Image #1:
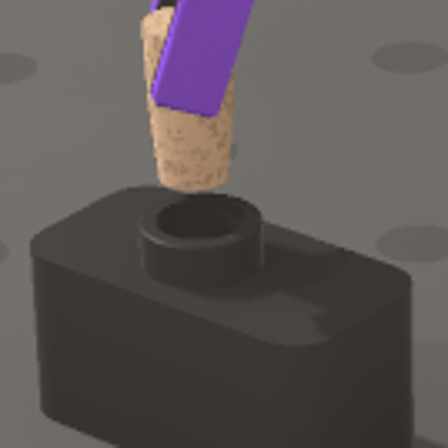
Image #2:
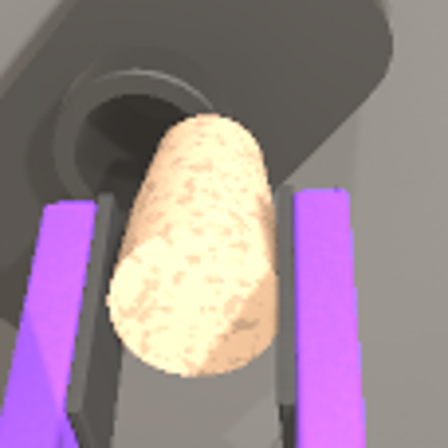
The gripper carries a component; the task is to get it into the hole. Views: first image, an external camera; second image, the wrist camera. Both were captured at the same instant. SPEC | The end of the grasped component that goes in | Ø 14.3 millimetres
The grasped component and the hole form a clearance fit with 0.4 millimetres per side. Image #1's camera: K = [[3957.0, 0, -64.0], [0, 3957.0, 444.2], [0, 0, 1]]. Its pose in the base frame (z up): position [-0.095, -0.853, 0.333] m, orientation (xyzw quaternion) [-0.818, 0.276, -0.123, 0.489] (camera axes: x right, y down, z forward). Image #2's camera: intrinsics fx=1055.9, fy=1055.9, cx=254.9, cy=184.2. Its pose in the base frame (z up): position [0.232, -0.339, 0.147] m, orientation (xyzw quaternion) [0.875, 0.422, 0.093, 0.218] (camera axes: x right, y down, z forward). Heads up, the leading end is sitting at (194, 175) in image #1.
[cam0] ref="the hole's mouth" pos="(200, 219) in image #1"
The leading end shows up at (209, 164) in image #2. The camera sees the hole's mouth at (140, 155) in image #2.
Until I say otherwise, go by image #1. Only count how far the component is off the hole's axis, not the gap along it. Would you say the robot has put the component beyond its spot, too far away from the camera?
Yes
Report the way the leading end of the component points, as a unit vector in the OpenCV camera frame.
[0.07, 0.88, 0.48]
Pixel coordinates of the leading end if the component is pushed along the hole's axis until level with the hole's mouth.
(195, 197)
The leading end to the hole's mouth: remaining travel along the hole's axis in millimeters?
4 mm
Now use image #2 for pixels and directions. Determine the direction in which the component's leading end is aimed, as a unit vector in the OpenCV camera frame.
[0.00, -0.46, 0.89]
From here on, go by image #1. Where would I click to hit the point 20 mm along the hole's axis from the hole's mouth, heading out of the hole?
(196, 109)
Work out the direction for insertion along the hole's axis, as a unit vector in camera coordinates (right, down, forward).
[0.07, 0.87, 0.49]
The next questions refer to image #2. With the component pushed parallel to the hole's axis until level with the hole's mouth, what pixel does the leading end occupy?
(211, 148)
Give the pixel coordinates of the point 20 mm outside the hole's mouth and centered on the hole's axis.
(115, 245)
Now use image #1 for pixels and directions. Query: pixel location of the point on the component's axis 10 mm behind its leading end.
(192, 121)
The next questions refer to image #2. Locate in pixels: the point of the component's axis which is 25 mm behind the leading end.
(197, 288)
